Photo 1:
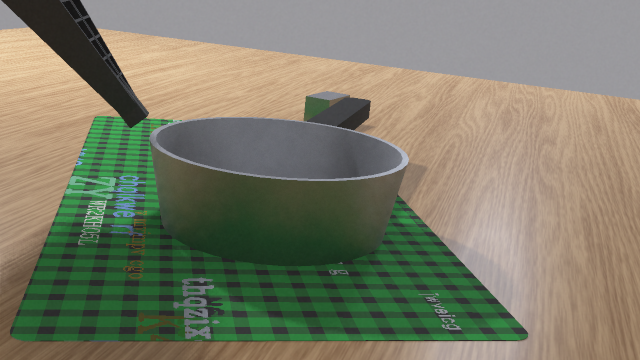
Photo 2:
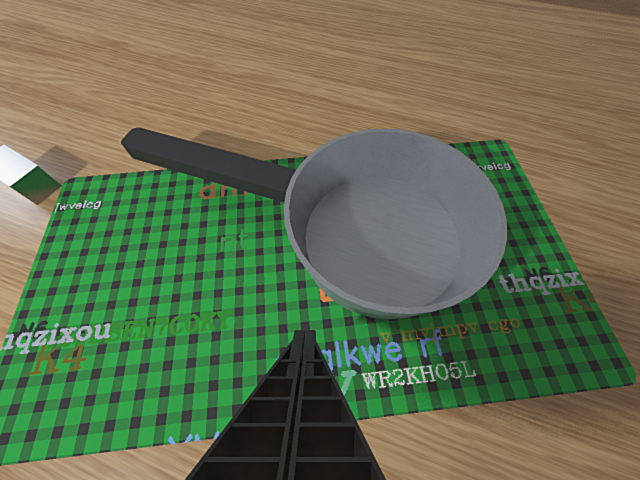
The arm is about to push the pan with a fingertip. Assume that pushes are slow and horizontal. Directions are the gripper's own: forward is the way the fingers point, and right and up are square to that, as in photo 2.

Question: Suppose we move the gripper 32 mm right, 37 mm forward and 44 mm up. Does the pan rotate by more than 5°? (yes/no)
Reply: no

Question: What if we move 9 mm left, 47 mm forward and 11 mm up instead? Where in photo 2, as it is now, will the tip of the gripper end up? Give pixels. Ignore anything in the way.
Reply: (295, 291)

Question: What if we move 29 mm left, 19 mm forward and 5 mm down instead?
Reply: (260, 332)

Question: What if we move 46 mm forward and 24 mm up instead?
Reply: (308, 273)

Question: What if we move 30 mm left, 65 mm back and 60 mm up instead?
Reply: (192, 272)

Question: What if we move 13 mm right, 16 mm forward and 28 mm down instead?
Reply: (328, 368)

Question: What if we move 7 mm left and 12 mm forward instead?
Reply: (294, 330)
